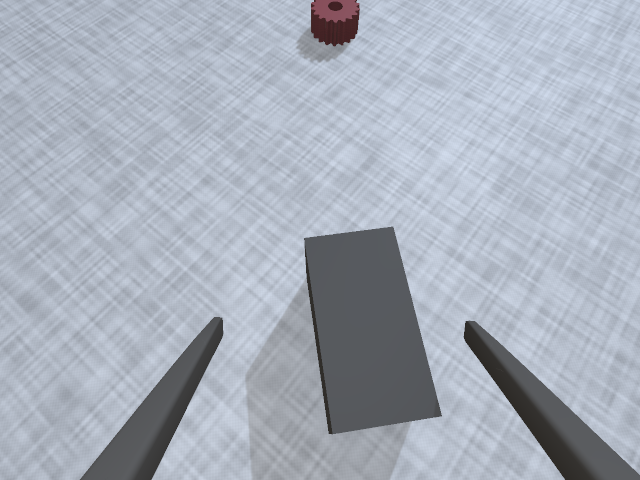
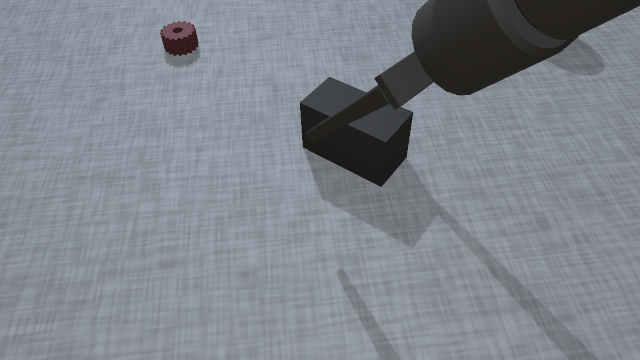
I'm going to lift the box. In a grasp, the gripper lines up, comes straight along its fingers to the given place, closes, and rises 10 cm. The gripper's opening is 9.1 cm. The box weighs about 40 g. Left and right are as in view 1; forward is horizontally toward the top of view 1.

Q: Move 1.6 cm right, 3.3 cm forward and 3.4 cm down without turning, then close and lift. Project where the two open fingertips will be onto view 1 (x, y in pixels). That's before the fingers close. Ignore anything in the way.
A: (278, 276) and (463, 279)

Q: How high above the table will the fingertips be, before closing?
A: 2.6 cm

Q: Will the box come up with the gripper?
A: Yes.
